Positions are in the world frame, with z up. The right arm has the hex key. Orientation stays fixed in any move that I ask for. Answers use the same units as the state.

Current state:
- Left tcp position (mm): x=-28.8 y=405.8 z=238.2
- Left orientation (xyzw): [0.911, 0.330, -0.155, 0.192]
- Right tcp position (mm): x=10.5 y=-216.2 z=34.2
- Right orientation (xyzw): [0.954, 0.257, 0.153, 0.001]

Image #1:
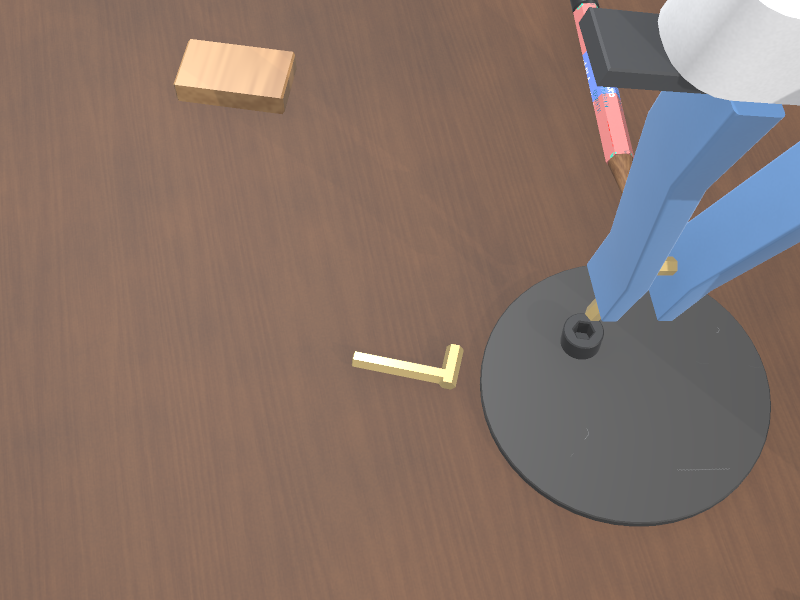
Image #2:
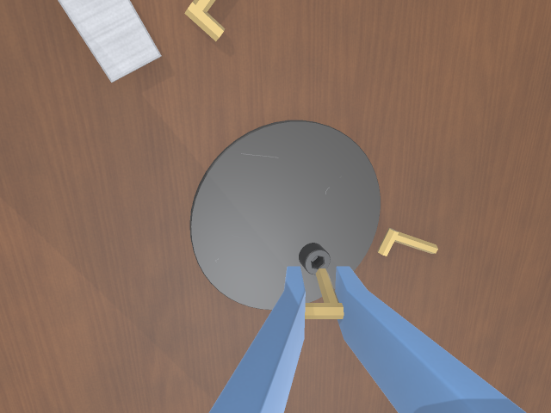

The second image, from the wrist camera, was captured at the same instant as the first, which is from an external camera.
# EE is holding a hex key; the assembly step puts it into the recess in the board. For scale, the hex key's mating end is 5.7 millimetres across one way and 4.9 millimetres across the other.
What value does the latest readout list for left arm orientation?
[0.911, 0.330, -0.155, 0.192]
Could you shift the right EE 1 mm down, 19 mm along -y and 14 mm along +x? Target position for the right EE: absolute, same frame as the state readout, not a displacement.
x=24.5 y=-235.2 z=33.2
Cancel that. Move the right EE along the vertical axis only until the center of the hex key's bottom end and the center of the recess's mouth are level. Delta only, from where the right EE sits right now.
x=0.0 y=0.0 z=-8.3
